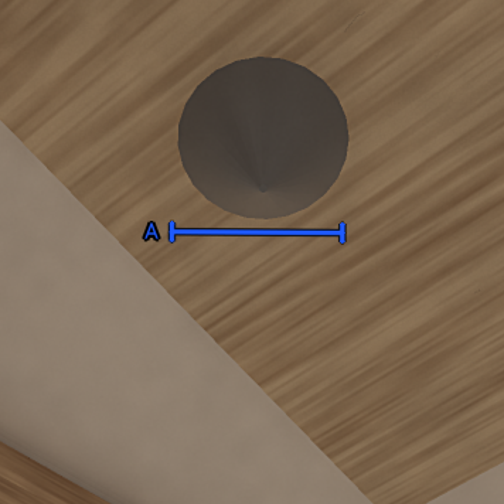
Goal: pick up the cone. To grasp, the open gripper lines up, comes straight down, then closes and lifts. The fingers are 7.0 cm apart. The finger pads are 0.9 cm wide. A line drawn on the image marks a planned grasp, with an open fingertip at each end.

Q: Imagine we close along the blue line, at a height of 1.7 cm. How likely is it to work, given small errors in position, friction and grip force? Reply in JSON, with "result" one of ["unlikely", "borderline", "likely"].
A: {"result": "unlikely"}
